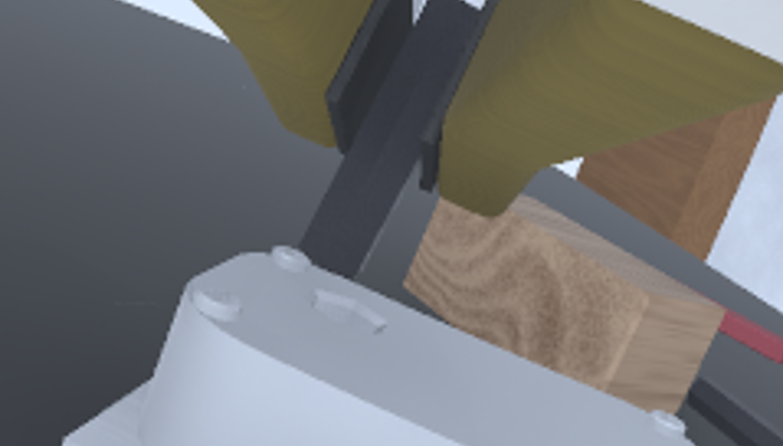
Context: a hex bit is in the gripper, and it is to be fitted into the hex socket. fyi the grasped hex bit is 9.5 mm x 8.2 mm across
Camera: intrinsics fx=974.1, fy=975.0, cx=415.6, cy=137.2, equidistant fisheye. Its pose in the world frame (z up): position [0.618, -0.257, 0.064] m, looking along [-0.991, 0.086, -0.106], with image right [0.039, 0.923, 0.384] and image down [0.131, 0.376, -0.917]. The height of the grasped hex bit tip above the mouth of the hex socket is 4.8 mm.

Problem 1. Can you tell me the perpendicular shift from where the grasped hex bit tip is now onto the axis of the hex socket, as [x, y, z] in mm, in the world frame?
[1.1, 4.4, 0.0]

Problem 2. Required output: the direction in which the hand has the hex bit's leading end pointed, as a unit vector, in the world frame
[-0.03, -0.09, -1.00]

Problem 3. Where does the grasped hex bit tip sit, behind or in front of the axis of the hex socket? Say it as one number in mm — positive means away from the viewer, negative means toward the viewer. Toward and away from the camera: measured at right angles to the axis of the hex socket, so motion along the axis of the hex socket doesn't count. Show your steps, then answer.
Leading end at (328, 262), hex socket at (346, 310)
Gap along the axis ≈ 4.8 mm
Pushed straight in, it lands at (315, 295)
Its miss has a component of 1.7 px away from the viewer
Scale that way ≈ 2.25 px/mm
Offset = 1.7 / 2.25 = 0.8 mm
Answer: 0.8

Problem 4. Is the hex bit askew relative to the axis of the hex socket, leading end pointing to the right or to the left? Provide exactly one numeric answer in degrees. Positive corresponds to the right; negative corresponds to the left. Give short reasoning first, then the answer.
Leading end at (328, 262)
30 mm back along its center line: (438, 54)
If it were straight, that would be at (418, 45)
The difference has a component of 22.2 px to the right
At about 8.07 px/mm, that's 22.2 / 8.07 = 2.8 mm
Its top leans asin(2.8 / 30) = 5° that way, so its leading end points to the left
Answer: -5

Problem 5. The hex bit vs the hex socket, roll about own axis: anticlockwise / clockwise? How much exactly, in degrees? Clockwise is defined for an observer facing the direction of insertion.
0°

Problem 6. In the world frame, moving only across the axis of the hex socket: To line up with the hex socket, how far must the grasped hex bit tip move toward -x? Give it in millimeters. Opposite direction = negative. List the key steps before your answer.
Move to the right ≈ 4.5 mm, along [0.07, 1.00, 0.00]
Move away from the viewer ≈ -0.8 mm, along [-1.00, 0.07, 0.00]
x: 4.5 × 0.07 + -0.8 × -1.0 = 1.1 mm
Answer: -1.1

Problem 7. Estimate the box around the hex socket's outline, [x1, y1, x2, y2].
[312, 293, 380, 328]

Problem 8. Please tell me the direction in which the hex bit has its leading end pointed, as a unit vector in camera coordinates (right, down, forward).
[-0.47, 0.88, 0.12]

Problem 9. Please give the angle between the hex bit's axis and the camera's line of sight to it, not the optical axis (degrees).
74

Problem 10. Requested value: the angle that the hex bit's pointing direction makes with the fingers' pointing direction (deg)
68

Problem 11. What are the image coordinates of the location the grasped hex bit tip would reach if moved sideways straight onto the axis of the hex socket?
(360, 277)
